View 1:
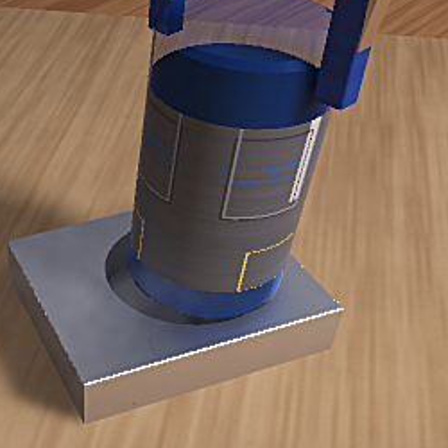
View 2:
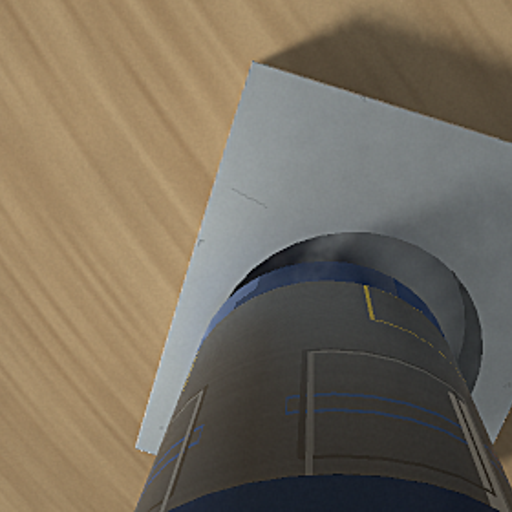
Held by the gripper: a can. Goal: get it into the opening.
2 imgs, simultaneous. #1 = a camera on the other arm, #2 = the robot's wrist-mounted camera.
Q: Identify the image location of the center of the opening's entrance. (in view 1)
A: (187, 268)
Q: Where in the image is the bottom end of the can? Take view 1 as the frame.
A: (202, 270)
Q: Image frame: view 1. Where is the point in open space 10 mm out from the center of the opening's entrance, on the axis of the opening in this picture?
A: (190, 246)
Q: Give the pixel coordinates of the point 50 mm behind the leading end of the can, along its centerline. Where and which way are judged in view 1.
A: (227, 149)
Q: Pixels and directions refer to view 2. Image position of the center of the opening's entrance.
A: (348, 362)
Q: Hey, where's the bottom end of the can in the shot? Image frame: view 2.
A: (323, 373)
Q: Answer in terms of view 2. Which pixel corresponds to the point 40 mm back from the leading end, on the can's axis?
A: (325, 484)
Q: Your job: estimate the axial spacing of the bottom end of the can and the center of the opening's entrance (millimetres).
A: 1.5 mm
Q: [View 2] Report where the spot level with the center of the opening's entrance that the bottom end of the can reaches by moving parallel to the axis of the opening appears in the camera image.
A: (323, 370)
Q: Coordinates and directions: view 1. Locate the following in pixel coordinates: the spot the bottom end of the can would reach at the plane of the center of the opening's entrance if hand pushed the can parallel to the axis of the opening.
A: (202, 273)
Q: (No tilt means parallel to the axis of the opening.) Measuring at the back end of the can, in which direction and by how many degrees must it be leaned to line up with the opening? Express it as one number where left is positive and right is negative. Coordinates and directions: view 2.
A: -2°
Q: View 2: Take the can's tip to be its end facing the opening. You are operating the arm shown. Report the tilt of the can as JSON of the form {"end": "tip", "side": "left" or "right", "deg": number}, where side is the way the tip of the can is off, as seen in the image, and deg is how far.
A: {"end": "tip", "side": "right", "deg": 2}
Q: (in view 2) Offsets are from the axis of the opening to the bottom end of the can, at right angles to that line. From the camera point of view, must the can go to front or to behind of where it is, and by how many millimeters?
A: To front, 0.9 mm
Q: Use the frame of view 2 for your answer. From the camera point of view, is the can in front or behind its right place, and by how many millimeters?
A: Behind, 0.9 mm
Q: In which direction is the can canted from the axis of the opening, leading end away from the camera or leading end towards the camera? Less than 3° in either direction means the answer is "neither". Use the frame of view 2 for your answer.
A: neither
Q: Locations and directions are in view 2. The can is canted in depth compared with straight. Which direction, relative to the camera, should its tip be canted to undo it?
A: Away from the camera
